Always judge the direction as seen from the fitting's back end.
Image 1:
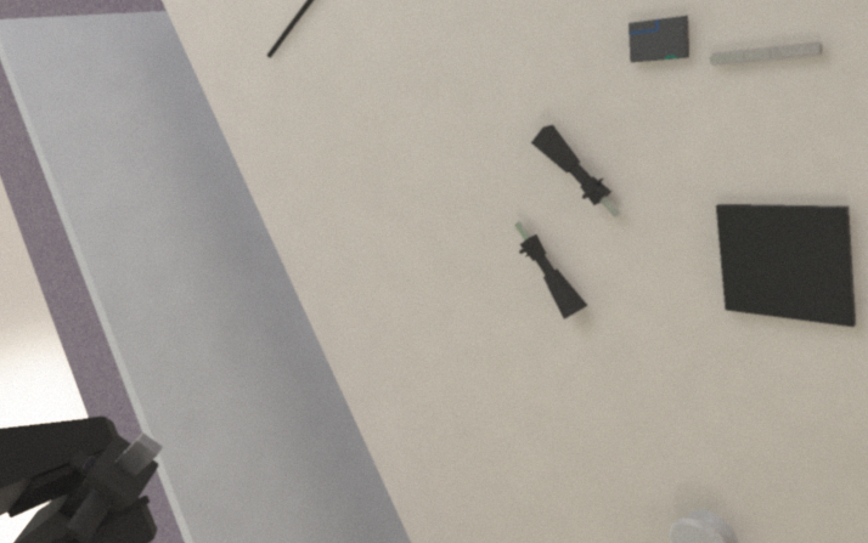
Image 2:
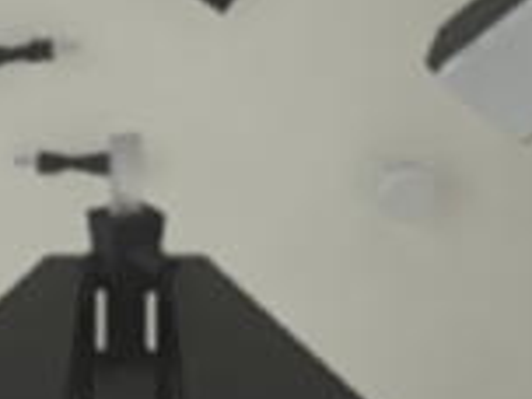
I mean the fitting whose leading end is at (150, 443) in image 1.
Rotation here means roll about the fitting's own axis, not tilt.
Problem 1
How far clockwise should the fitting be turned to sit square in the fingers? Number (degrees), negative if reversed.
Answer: -32
